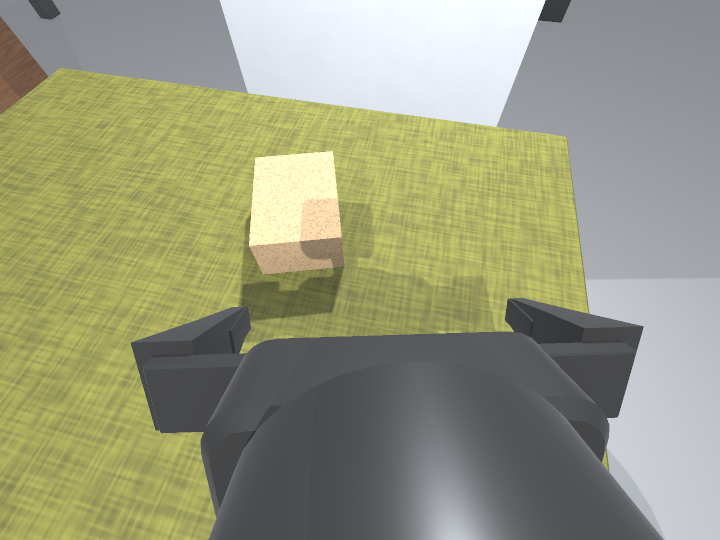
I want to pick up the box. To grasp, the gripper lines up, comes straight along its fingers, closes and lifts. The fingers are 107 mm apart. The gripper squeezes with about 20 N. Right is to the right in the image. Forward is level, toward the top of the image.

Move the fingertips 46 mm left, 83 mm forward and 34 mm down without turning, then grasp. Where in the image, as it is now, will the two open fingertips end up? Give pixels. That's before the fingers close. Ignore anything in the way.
(214, 216) and (384, 211)

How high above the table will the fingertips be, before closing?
33 mm

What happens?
It's held firmly, and lifts cleanly.

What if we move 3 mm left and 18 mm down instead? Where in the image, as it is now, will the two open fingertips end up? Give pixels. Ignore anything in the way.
(254, 332) and (485, 325)

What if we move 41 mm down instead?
(273, 348) and (477, 341)

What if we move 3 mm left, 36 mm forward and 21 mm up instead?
(243, 217) and (499, 210)
